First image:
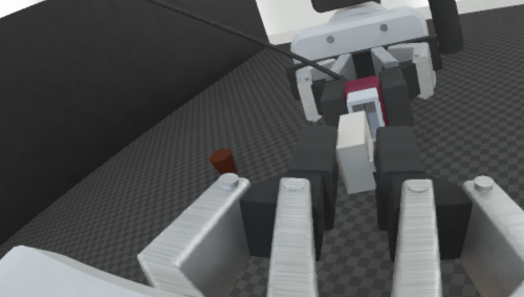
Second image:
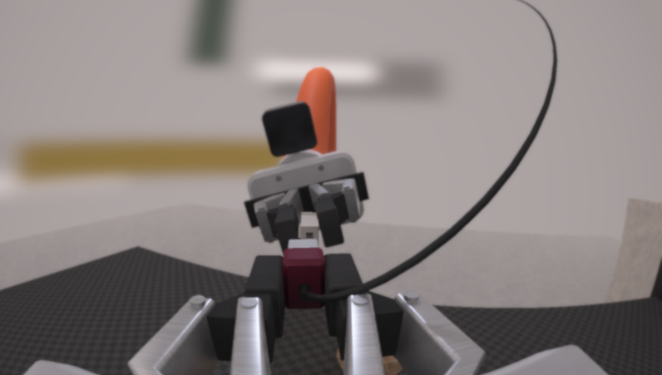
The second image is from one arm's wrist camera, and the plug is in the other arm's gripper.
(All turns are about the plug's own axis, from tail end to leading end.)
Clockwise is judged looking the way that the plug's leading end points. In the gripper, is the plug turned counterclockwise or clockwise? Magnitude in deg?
14° counterclockwise
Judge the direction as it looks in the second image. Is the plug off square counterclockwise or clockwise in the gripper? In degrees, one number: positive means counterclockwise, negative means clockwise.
-14
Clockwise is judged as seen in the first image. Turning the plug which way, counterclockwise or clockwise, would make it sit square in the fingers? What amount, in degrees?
14° clockwise
